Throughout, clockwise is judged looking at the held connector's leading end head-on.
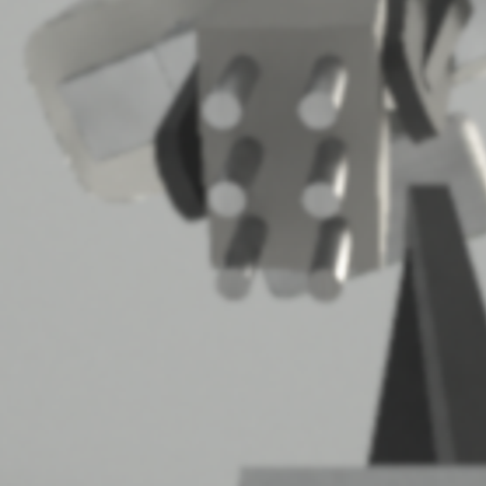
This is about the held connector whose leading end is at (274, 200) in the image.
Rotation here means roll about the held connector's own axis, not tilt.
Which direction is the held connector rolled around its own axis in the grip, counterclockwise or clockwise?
clockwise
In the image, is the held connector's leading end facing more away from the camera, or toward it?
toward
